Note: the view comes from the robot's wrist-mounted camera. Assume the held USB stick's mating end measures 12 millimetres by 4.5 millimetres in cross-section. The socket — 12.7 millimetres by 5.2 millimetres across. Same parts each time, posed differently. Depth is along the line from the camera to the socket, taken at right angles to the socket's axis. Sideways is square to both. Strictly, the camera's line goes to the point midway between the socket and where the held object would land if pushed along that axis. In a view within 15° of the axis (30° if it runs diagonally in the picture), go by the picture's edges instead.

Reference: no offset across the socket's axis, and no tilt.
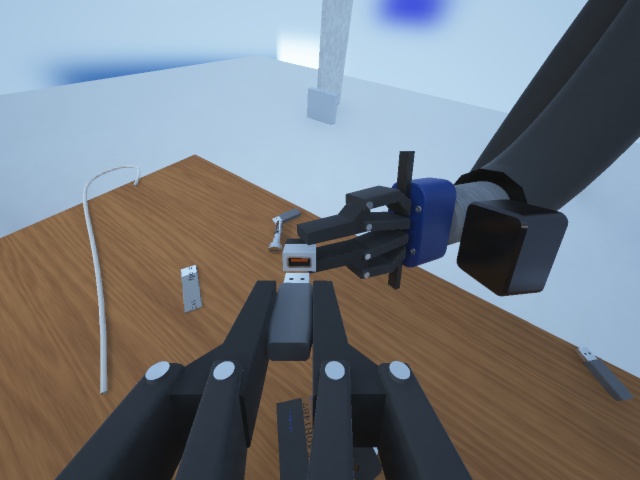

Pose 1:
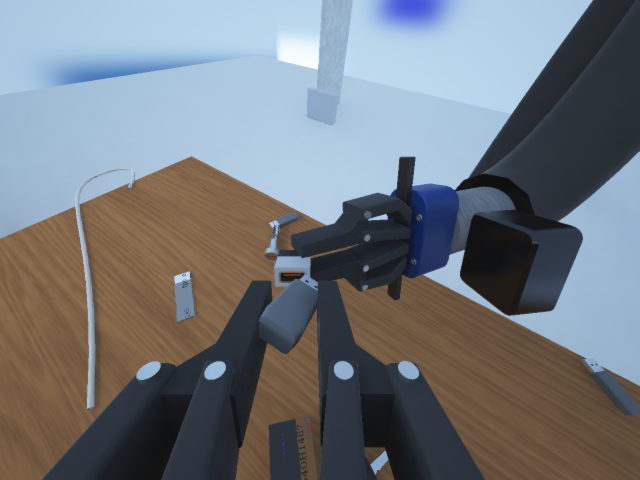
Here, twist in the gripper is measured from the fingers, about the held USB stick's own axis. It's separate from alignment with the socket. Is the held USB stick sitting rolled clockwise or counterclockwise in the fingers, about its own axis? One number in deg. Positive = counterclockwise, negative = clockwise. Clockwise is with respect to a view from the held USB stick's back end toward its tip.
-27
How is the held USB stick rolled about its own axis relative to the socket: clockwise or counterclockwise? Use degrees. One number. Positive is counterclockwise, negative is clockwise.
-25
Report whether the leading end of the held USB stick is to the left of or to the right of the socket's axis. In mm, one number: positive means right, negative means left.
10.9

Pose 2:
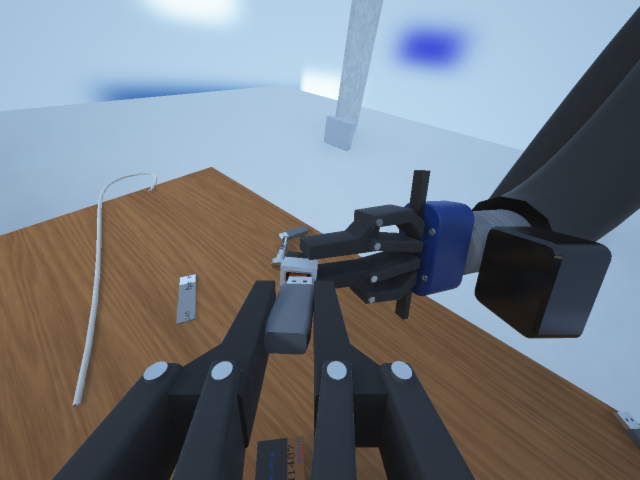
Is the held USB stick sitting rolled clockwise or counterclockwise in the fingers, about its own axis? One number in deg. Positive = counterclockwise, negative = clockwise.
0
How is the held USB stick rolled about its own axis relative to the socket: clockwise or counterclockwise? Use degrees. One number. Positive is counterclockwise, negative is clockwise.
4
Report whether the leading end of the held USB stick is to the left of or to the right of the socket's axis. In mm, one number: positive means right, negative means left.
1.8

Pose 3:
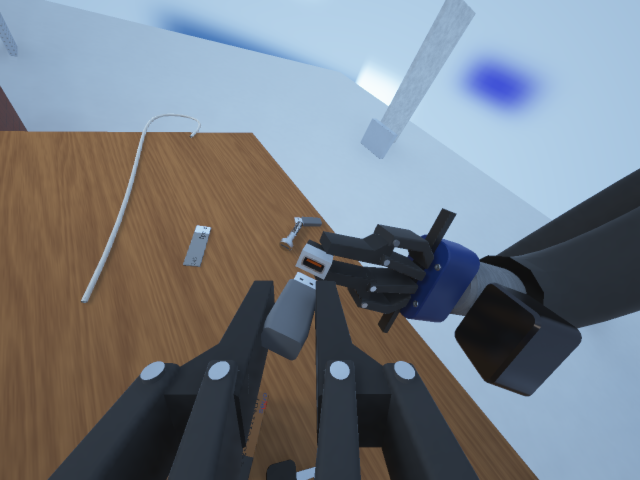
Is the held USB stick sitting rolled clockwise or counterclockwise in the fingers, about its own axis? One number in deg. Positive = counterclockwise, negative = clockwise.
-23
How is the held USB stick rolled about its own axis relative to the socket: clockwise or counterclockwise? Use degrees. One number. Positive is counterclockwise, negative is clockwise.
0
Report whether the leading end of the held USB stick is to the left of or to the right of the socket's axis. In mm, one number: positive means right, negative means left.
0.0

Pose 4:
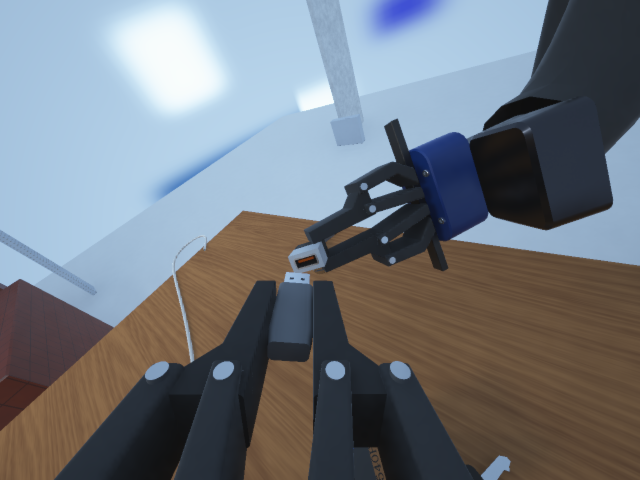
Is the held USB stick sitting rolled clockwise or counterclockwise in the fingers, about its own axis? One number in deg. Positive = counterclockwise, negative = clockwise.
-5
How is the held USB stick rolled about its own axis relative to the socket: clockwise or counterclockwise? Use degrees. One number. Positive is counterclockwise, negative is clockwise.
-27

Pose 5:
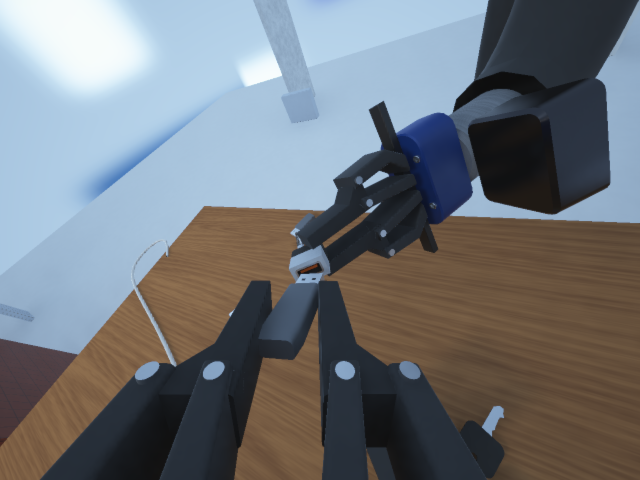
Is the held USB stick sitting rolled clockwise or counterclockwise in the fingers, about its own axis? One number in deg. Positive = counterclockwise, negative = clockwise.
13
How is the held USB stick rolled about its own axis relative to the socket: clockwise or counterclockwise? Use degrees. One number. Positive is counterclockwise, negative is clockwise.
-13
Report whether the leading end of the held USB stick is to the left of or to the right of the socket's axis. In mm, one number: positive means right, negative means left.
1.6

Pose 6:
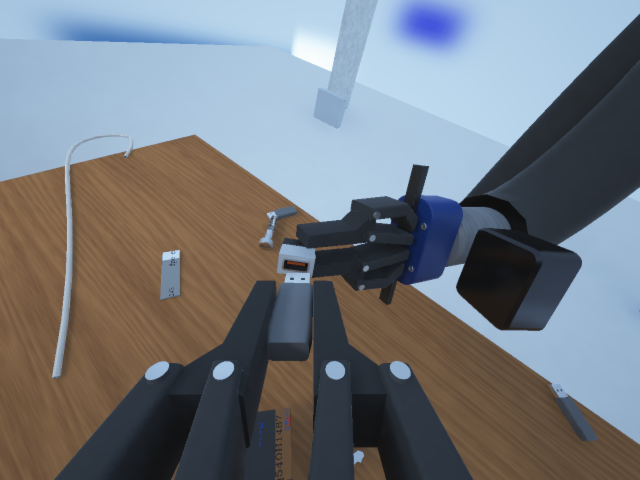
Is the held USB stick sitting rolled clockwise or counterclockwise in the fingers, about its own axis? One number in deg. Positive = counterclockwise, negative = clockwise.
0
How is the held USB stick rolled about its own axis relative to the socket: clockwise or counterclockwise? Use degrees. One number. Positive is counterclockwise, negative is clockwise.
9
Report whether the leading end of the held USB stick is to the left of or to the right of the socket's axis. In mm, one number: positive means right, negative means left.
2.1

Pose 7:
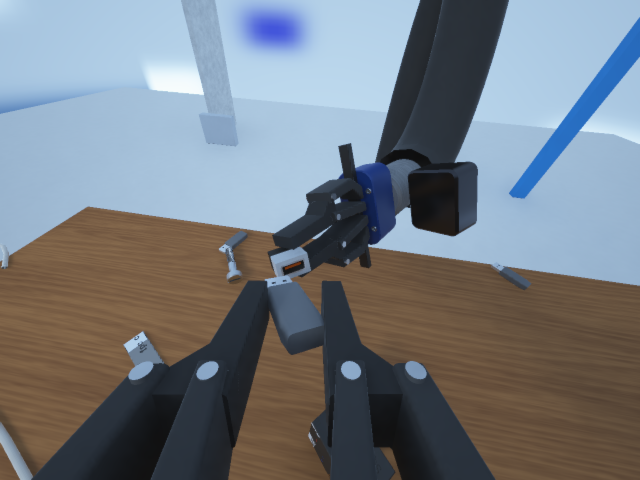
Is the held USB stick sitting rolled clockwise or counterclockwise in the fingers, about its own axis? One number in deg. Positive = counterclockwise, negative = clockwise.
1
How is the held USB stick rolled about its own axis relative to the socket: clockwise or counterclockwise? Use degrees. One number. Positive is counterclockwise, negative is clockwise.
-11
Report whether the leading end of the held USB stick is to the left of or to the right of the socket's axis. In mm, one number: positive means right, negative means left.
-12.1
